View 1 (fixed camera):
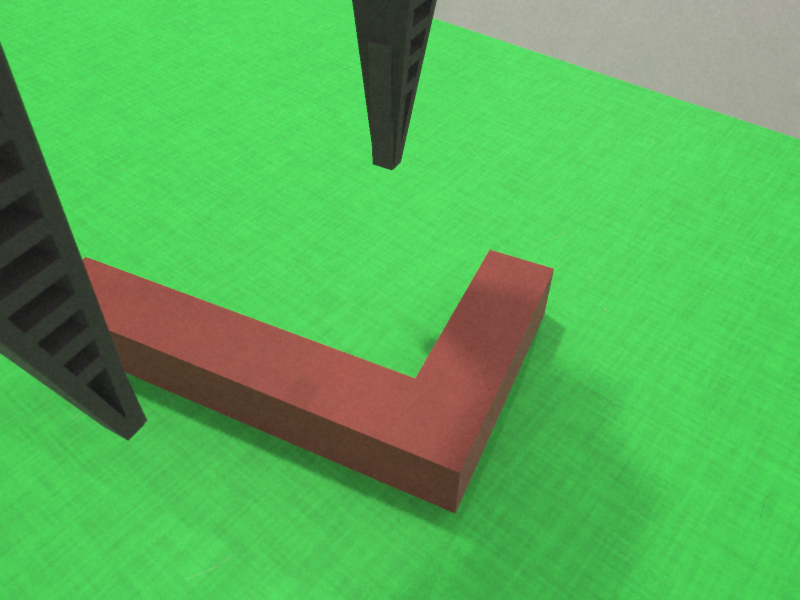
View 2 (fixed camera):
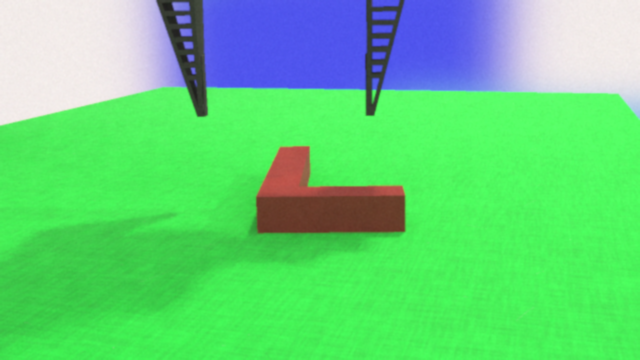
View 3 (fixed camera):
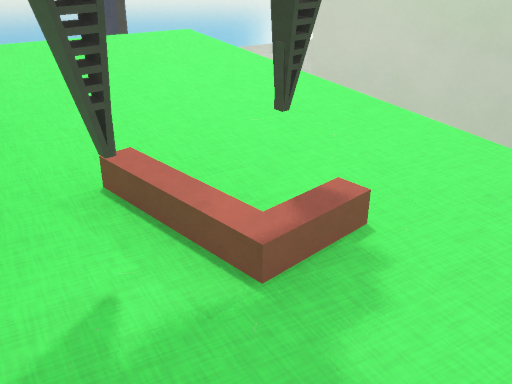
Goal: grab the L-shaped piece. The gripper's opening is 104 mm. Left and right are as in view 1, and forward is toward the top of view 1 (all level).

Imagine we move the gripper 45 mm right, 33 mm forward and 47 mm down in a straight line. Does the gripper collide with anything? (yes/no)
yes
